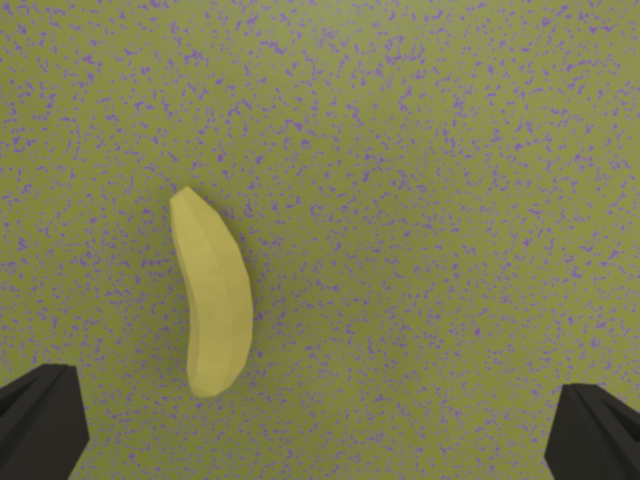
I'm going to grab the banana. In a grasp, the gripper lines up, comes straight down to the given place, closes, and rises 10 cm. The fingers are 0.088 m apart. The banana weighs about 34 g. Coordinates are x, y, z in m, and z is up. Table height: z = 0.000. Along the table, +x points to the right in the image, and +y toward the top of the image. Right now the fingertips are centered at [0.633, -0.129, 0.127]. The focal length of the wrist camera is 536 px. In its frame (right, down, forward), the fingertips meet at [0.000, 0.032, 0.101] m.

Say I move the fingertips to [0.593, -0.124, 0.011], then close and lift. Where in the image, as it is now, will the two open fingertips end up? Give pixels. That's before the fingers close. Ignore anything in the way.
[107, 184] and [336, 192]

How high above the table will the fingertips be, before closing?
0.011 m

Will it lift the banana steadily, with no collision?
No.
